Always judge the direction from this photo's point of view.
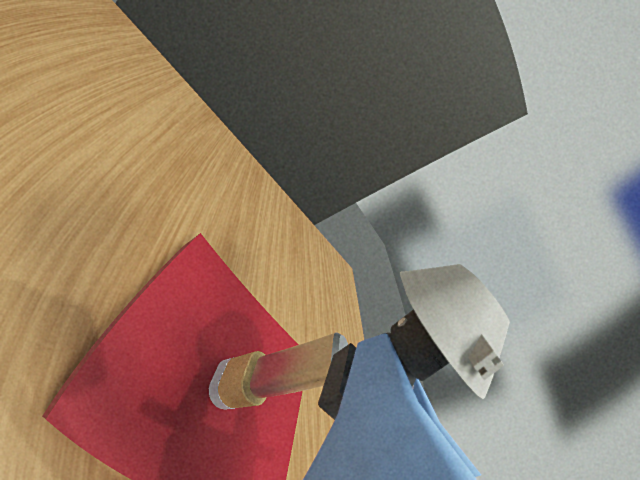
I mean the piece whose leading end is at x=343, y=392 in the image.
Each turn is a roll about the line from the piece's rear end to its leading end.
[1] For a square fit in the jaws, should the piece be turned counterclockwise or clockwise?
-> Counterclockwise
